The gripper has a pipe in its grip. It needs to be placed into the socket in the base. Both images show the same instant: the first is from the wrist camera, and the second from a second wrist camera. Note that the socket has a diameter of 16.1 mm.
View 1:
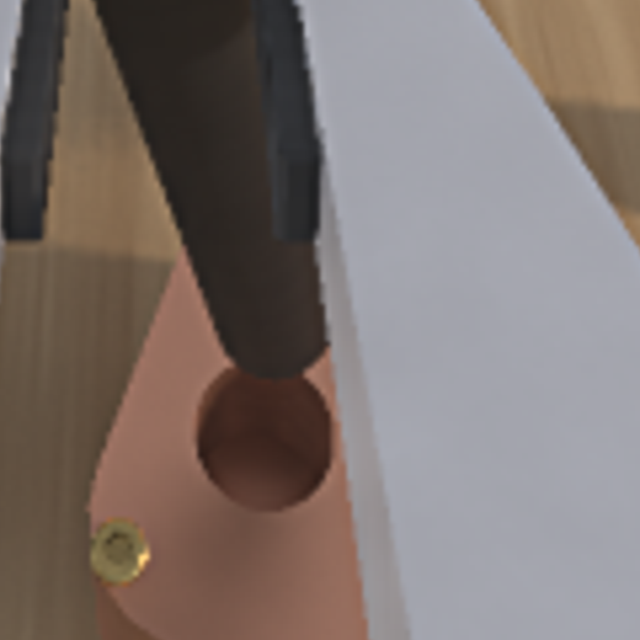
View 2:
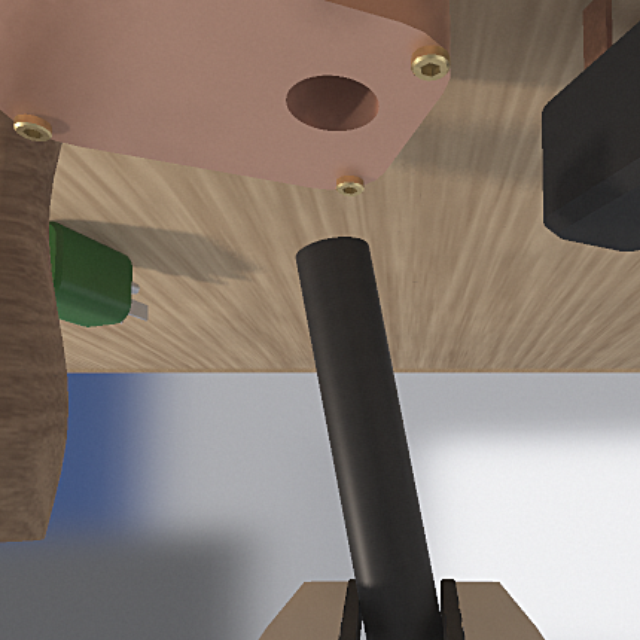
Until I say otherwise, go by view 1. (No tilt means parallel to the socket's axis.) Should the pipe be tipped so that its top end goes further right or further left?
right

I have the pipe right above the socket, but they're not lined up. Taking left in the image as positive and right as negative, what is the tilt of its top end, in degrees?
10.8°

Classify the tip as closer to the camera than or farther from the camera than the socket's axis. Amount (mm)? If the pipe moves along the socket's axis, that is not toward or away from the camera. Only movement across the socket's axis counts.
2 mm farther

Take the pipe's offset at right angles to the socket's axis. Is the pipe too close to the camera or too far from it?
Too far

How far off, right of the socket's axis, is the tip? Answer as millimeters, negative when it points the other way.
0

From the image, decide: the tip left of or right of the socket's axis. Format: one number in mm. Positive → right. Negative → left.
0
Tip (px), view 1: [275, 313]
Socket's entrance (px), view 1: [264, 432]
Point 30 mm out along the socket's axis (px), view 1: [277, 311]
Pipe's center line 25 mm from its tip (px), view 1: [237, 192]
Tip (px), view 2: [332, 252]
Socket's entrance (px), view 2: [332, 105]
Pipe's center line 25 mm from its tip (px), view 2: [359, 393]
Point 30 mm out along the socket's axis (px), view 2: [331, 273]
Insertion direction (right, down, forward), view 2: [0.00, -1.00, 0.08]
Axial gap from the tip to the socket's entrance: 26 mm
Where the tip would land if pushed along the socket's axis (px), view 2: [333, 111]
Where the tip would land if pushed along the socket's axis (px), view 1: [263, 415]

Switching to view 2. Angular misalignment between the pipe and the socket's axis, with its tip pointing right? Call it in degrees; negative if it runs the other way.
-10.9

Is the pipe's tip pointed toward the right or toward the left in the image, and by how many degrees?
Toward the left, 10.9°
